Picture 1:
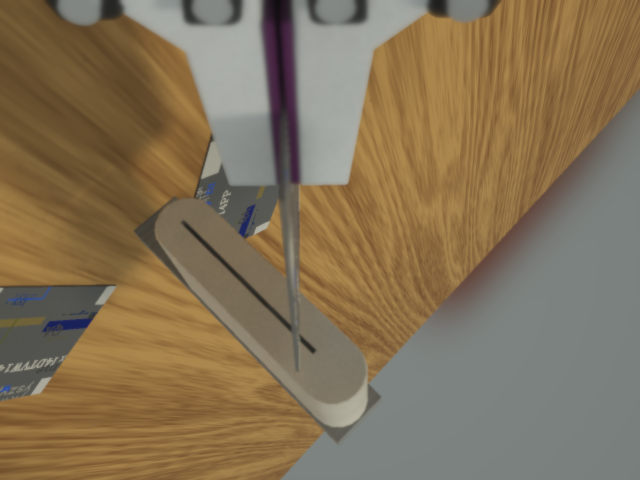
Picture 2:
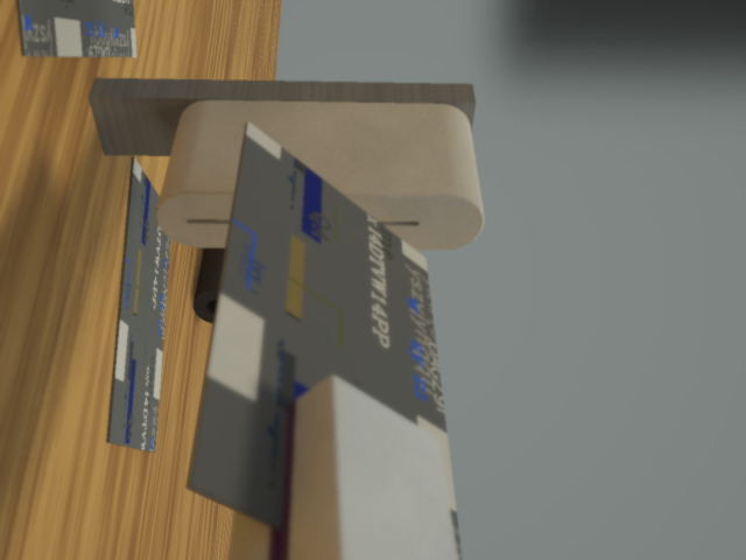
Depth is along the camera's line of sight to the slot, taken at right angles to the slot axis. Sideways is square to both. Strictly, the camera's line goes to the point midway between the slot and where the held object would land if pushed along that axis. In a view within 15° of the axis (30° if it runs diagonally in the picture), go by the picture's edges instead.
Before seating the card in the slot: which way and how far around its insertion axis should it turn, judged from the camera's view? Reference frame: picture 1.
counterclockwise 43.6°

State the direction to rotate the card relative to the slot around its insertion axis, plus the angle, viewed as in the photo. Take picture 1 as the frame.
counterclockwise, 43.6°

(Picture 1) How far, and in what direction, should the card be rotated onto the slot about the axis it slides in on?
43.6 degrees counterclockwise

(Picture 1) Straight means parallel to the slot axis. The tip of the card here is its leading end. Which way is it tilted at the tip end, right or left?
left

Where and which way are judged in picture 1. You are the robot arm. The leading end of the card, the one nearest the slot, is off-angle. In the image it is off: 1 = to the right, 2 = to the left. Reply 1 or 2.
2

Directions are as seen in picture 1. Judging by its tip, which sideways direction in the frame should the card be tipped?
Right

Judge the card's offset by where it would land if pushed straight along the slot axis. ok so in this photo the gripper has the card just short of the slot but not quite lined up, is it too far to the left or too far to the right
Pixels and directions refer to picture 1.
too far to the right

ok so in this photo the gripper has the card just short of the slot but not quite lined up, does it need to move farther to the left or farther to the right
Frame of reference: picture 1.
farther to the left

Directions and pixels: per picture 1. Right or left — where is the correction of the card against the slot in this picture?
Left
